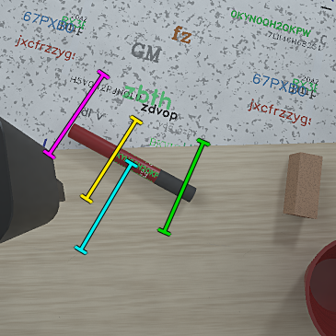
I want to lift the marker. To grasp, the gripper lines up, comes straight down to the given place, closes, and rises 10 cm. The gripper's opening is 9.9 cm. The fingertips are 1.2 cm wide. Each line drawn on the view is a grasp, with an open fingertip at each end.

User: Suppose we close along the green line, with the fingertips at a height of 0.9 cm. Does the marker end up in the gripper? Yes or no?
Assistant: Yes
